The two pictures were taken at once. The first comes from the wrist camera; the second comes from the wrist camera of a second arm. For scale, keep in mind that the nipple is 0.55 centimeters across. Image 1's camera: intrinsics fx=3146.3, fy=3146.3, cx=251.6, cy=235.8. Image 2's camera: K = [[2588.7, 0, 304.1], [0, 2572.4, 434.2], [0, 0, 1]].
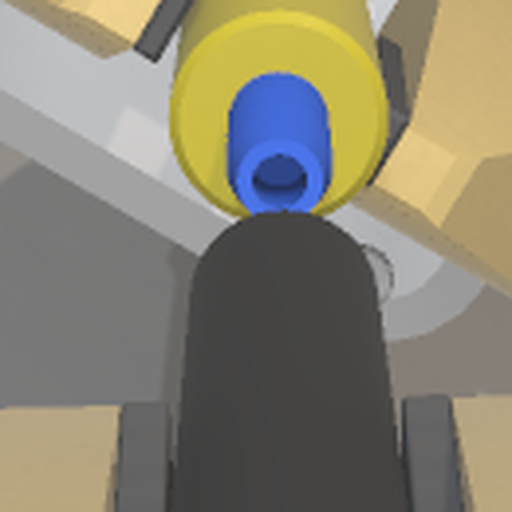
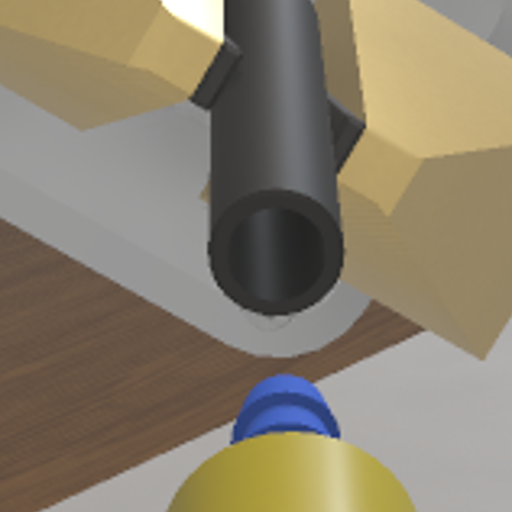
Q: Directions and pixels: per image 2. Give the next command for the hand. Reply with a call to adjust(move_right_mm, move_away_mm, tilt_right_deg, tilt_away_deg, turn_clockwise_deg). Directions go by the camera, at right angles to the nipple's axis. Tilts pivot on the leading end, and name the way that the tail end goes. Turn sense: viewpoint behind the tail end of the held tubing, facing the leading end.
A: adjust(0.1, 0.0, 0, 0, 0)
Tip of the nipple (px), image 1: (280, 181)
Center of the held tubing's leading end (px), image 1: (283, 299)
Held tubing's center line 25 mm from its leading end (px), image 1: (288, 482)
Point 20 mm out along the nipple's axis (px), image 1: (282, 281)
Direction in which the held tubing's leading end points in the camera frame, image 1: [0.00, -0.24, 0.97]
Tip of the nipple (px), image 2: (284, 413)
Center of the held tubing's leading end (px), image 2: (276, 254)
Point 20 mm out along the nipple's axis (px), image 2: (278, 272)
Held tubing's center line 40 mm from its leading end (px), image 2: (267, 62)
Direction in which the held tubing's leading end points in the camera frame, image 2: [0.03, 0.42, -0.91]
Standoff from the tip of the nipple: 23.0 mm
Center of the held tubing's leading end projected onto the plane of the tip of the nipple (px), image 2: (283, 413)
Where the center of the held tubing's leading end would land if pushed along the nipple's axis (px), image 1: (280, 181)
